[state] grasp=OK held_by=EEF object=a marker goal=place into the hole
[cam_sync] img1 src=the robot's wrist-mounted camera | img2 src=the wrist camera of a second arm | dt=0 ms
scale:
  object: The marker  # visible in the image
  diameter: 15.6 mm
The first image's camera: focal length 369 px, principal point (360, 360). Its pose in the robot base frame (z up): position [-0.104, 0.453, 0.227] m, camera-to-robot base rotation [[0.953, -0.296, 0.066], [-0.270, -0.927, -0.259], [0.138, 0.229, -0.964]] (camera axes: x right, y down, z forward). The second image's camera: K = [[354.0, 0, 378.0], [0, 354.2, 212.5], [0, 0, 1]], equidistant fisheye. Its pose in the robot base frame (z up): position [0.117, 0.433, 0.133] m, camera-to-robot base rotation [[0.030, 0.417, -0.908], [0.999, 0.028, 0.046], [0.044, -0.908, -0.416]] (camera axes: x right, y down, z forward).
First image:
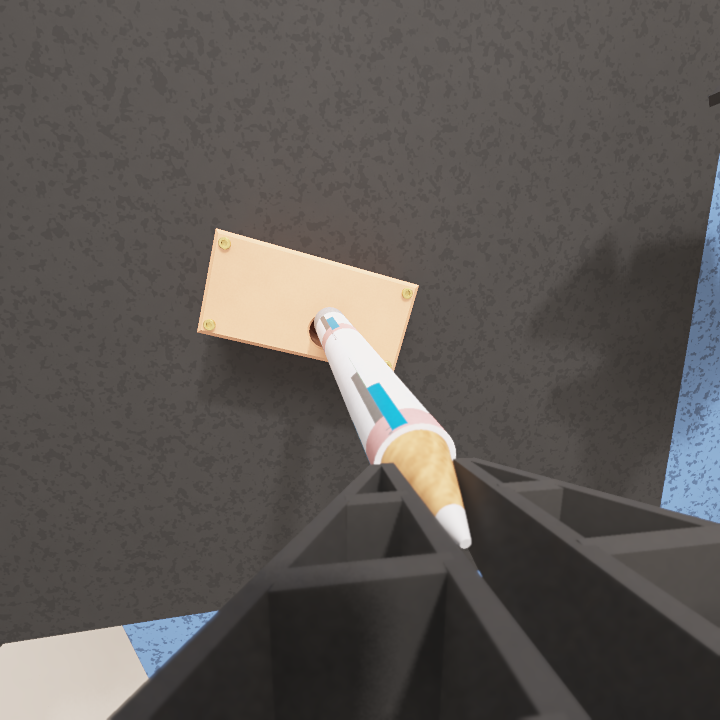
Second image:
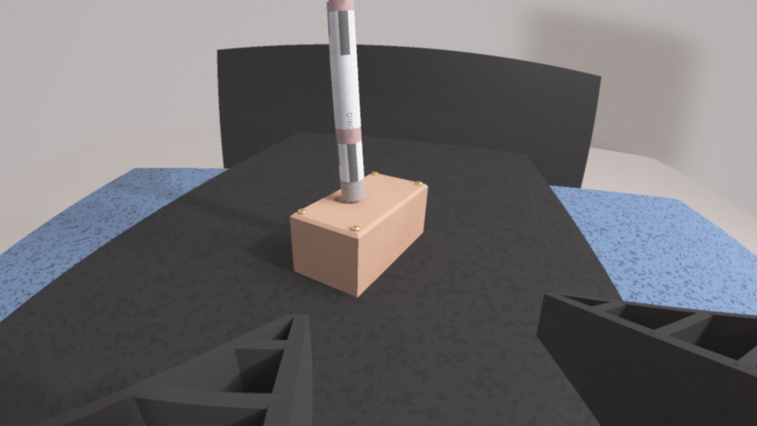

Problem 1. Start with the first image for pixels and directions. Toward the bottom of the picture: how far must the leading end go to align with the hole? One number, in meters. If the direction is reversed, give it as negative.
0.0050
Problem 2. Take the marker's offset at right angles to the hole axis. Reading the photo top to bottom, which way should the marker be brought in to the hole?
Toward the bottom
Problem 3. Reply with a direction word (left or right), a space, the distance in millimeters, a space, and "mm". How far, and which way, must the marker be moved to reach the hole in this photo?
left 1.8 mm
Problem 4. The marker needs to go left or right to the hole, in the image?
Left
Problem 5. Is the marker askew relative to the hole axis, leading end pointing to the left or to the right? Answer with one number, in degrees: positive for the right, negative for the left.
-3.7
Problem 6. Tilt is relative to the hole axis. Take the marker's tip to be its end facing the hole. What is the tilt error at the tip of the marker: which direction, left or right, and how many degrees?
Left, 3.7°
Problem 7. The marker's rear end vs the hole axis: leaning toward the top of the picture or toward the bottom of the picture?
down
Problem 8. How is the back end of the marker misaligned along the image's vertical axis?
Tilted down
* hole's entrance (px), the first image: (325, 331)
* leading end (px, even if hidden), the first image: (329, 322)
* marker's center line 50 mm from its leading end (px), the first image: (346, 349)
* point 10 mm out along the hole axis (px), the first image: (326, 335)
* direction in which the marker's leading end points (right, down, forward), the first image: [-0.20, -0.30, 0.93]
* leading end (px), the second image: (353, 197)
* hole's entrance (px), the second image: (347, 198)
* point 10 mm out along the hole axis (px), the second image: (347, 184)
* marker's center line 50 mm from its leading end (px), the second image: (347, 124)
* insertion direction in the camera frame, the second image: [-0.04, 0.91, 0.42]
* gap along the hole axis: 0.0018 m
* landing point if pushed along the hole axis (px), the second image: (353, 200)
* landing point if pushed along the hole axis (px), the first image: (329, 321)
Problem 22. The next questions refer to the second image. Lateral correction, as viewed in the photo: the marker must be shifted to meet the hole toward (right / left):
Left
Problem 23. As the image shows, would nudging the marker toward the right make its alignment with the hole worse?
Yes
